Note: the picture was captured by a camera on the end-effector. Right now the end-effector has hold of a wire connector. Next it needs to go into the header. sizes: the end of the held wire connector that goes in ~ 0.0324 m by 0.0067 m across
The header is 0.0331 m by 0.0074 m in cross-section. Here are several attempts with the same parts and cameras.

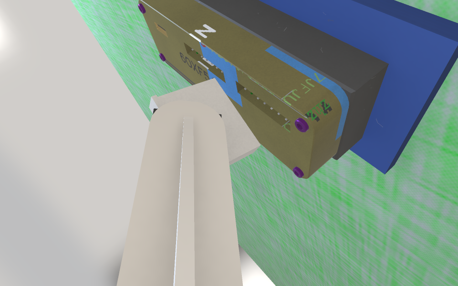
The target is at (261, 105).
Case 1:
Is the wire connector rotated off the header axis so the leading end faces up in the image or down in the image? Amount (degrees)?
Down, 11°

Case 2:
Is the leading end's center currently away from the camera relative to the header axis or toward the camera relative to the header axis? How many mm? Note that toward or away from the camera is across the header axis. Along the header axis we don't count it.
Toward, 6.1 mm

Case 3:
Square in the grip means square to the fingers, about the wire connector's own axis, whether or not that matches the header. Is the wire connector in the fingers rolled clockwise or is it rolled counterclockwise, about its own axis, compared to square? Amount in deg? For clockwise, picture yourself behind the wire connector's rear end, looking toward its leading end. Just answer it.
Clockwise, 15°

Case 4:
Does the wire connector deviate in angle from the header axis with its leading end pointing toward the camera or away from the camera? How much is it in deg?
Away, 15°

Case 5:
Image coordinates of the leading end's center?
(234, 114)

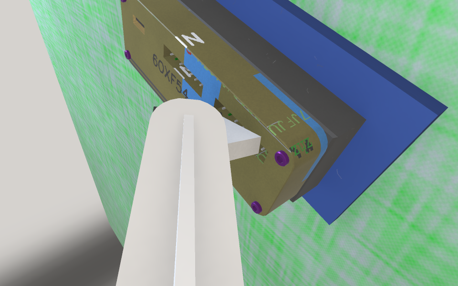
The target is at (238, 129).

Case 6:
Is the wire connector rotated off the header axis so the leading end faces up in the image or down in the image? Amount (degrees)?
Down, 11°

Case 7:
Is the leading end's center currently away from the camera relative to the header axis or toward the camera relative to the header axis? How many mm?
Away, 1.9 mm

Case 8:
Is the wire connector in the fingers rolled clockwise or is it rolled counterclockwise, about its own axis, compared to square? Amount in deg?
Counterclockwise, 24°

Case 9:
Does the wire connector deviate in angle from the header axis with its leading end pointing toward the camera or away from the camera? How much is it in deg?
Away, 6°

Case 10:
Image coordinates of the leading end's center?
(232, 130)

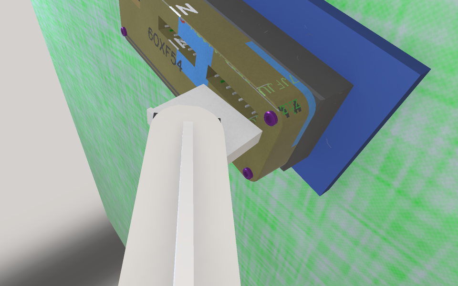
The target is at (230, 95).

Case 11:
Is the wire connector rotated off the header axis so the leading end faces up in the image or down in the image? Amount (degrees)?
Up, 7°

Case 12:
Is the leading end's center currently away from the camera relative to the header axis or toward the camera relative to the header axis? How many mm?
Toward, 2.6 mm

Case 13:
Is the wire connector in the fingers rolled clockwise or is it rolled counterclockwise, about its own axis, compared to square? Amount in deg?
0°

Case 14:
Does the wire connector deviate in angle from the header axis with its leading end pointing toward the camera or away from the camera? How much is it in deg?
Away, 4°

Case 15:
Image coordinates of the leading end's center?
(230, 112)

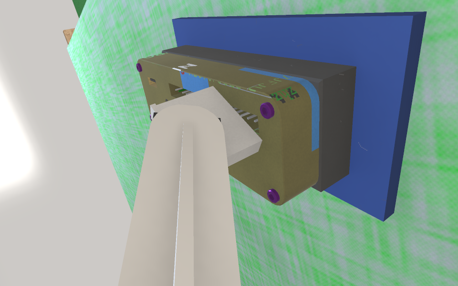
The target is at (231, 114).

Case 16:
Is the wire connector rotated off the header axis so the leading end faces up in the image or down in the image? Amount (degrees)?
Up, 1°

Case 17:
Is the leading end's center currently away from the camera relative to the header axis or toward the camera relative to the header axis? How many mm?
Toward, 3.5 mm

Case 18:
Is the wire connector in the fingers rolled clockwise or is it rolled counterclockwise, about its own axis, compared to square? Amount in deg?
0°

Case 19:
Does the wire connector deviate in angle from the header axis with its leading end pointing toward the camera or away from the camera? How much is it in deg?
Toward, 1°

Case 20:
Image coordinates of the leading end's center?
(235, 117)

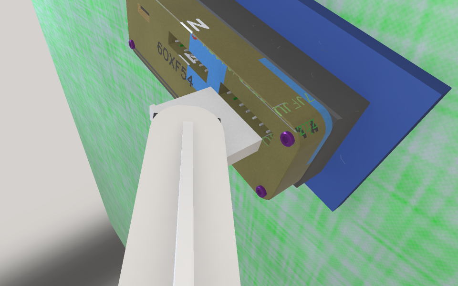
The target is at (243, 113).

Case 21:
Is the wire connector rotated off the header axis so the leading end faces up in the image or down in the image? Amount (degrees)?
0°

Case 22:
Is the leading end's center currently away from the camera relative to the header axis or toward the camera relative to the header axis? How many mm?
0.0 mm

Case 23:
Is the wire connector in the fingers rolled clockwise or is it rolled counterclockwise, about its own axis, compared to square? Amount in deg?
0°

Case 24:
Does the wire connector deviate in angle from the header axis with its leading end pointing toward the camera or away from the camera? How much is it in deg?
0°

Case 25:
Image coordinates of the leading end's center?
(233, 117)

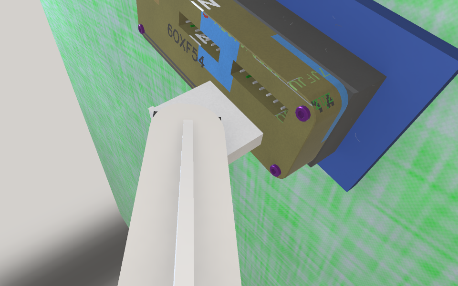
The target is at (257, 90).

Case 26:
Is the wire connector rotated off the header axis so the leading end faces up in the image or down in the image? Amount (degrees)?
Up, 4°

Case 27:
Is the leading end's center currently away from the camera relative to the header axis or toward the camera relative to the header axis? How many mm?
Away, 1.6 mm

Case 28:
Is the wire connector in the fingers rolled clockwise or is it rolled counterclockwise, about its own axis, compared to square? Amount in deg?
0°

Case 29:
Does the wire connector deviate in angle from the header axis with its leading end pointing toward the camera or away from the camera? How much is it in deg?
Toward, 5°

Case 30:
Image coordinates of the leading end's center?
(235, 110)

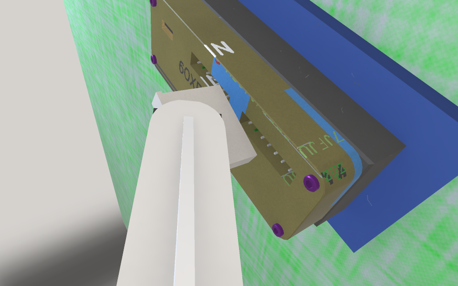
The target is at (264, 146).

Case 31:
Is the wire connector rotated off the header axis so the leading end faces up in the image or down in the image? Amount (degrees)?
Down, 4°

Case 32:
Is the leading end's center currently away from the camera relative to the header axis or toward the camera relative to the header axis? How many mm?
Away, 8.7 mm

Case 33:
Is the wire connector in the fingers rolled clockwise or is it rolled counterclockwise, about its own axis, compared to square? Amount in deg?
Clockwise, 16°

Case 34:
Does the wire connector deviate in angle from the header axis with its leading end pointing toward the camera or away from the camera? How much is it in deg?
Away, 7°

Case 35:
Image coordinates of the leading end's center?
(234, 122)
